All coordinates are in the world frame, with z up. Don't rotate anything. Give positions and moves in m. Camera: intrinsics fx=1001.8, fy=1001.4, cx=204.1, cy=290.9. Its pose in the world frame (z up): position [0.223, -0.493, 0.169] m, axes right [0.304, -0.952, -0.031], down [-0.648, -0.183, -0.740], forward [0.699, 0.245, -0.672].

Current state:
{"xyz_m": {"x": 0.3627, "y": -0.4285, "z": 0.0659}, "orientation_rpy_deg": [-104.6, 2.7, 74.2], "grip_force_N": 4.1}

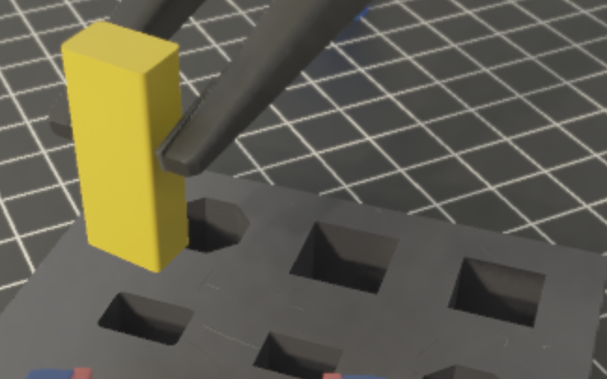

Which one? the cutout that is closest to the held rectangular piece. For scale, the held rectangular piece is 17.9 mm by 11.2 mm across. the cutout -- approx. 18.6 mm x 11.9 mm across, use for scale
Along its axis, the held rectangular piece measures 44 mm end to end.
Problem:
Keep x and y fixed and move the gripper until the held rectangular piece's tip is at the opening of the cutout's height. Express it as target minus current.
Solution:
{"x": 0.0000, "y": 0.0000, "z": -0.0211}
